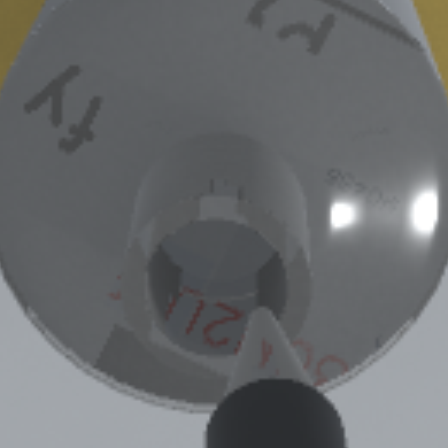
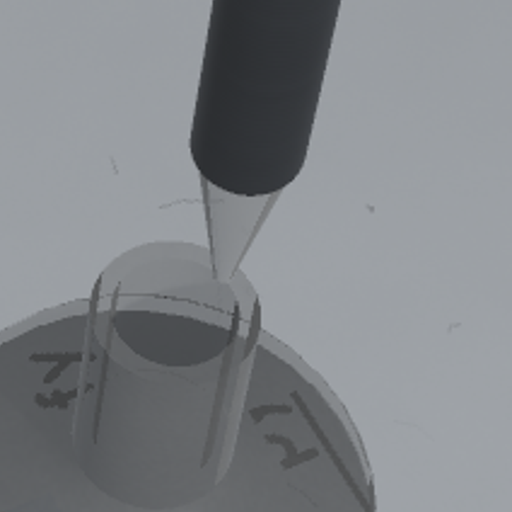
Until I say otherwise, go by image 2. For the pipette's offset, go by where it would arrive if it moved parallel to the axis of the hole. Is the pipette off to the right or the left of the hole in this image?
The right
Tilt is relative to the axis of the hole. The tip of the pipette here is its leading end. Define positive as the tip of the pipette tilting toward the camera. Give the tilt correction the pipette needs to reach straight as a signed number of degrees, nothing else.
5.4
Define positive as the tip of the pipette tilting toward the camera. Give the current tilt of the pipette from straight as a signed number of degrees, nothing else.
-5.4
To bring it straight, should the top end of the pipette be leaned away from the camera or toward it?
Lean it 5.4 degrees away from the camera.
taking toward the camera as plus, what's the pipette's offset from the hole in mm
+1 mm
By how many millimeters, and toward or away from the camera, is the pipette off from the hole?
1 mm toward the camera.
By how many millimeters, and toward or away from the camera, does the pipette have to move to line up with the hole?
1 mm away from the camera.
